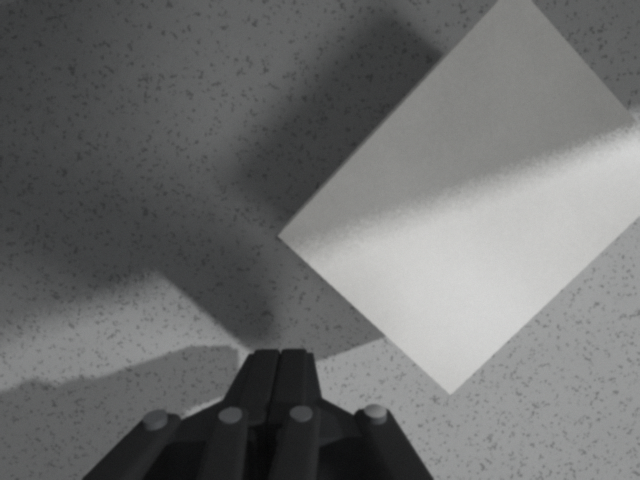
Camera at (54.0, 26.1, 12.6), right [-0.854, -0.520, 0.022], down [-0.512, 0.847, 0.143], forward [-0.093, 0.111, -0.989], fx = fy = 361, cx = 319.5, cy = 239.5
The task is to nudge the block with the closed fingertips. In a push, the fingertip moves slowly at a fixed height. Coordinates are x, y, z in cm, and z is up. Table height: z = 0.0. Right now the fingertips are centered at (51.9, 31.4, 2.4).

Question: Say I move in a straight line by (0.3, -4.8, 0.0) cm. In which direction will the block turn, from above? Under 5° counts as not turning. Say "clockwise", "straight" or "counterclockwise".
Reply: clockwise
